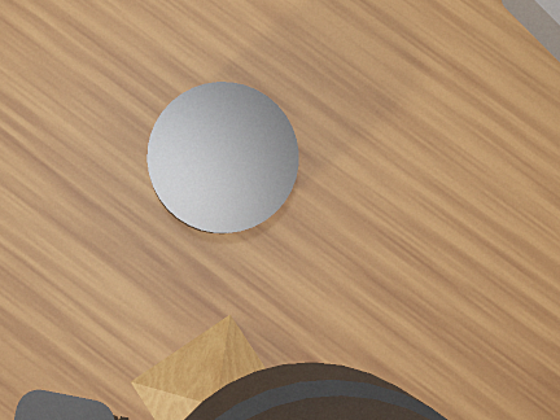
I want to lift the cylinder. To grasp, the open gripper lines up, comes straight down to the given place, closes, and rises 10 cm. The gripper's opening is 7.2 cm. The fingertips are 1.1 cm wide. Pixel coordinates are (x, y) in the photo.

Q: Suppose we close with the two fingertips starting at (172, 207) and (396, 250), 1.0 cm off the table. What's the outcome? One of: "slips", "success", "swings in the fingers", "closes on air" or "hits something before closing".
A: hits something before closing
